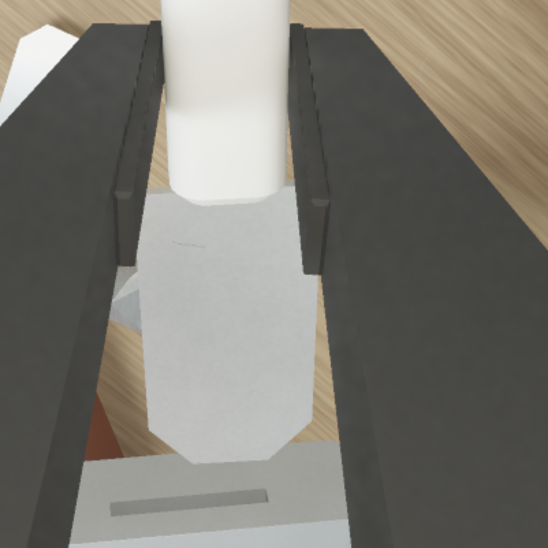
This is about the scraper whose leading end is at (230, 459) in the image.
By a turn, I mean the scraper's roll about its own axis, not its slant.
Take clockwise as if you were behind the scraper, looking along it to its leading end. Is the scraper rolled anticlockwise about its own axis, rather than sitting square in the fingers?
Yes
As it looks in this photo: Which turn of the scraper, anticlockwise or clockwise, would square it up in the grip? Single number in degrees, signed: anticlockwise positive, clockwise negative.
-6.6
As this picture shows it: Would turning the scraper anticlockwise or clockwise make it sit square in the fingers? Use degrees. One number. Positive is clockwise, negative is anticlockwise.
6.6
